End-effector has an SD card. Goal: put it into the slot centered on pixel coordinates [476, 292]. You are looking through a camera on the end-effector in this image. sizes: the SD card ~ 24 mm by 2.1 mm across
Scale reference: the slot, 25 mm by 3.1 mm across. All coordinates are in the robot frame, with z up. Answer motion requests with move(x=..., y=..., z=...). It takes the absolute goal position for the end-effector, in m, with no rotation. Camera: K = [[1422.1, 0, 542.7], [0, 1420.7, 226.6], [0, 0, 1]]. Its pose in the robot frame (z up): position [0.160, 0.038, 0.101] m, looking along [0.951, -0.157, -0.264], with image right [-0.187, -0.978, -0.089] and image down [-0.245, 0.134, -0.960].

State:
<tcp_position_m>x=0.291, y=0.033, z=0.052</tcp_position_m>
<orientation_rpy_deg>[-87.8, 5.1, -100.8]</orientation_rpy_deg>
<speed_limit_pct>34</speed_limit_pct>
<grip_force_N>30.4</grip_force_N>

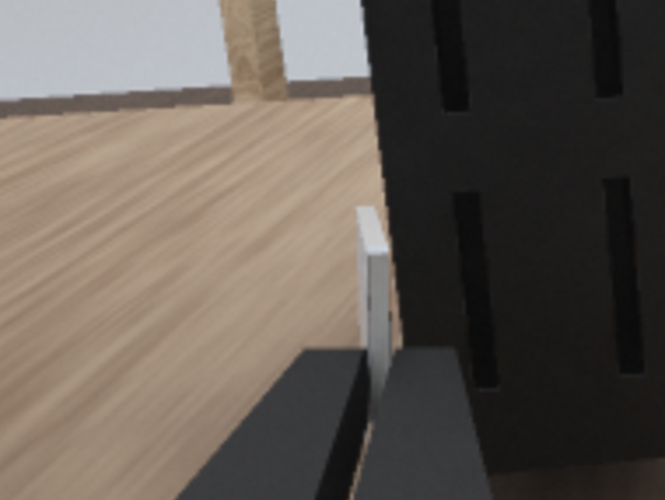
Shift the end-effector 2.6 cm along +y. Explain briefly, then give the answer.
Now at x=0.291, y=0.033, z=0.052
Move by x=0.000, y=0.026, z=0.000
x: 0.291 + 0.000 = 0.291
y: 0.033 + 0.026 = 0.059
z: 0.052 + 0.000 = 0.052
Answer: move(x=0.291, y=0.059, z=0.052)
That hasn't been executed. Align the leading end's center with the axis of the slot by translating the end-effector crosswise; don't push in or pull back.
move(x=0.289, y=0.021, z=0.050)
